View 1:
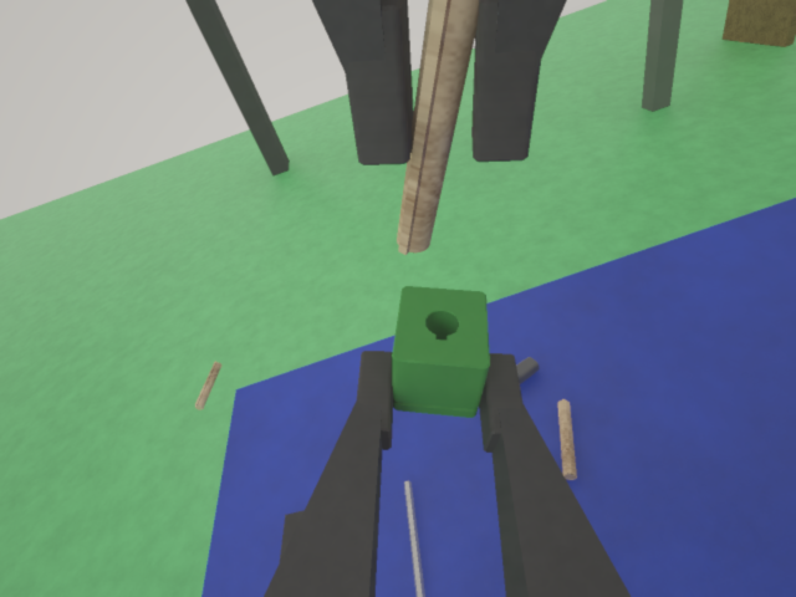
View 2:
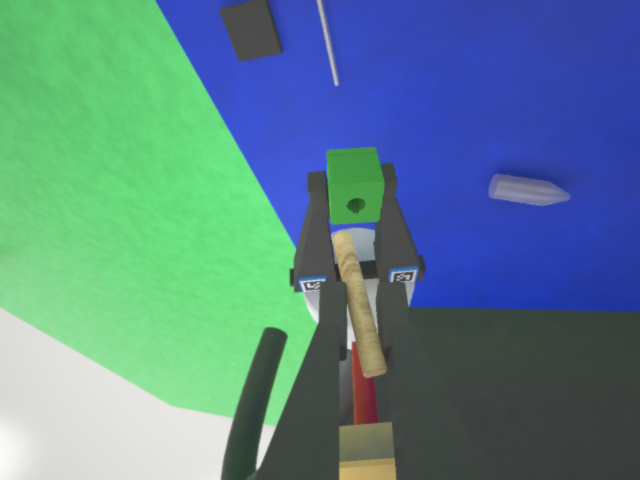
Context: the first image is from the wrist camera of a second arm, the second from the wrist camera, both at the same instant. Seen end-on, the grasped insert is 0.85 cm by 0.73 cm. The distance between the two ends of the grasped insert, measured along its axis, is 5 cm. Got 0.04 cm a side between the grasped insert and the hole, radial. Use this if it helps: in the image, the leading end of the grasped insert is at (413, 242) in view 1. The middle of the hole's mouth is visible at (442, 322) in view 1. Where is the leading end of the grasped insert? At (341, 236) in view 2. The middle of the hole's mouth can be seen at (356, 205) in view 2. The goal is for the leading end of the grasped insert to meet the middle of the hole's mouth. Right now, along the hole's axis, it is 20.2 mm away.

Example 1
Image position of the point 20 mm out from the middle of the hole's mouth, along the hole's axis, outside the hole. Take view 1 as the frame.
(449, 259)
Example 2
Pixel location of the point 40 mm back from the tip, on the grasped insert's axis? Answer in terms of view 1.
(449, 35)
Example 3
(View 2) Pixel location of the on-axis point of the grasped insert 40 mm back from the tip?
(367, 340)
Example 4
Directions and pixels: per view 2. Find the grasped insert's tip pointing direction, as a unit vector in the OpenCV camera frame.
[-0.16, -0.81, 0.56]
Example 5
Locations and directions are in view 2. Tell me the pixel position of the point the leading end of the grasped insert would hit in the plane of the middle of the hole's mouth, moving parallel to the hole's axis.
(337, 198)
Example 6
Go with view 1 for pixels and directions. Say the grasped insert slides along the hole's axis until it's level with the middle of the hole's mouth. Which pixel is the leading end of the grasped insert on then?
(411, 306)
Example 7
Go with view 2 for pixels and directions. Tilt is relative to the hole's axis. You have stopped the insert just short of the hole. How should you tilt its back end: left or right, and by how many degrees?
Left, 6°
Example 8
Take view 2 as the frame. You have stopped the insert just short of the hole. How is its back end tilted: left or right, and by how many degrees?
Right, 6°
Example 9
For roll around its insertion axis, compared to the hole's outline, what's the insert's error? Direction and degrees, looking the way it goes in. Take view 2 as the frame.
Clockwise 25°
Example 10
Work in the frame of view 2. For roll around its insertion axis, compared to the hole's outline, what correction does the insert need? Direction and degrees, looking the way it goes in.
Counterclockwise 25°
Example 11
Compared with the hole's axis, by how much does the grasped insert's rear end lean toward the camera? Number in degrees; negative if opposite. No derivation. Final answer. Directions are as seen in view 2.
-4
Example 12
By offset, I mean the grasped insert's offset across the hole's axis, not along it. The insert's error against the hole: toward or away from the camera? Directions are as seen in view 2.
Toward
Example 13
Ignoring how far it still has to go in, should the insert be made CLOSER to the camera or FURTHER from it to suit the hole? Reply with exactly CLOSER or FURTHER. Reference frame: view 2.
FURTHER
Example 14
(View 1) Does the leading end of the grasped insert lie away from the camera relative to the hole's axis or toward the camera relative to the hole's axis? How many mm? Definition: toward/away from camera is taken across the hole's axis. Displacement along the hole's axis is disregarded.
Away, 4.8 mm
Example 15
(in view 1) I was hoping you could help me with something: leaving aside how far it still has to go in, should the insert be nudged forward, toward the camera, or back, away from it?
forward
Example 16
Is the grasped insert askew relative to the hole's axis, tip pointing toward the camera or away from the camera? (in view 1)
Away
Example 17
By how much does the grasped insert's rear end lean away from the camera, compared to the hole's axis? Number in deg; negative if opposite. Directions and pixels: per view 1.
-3
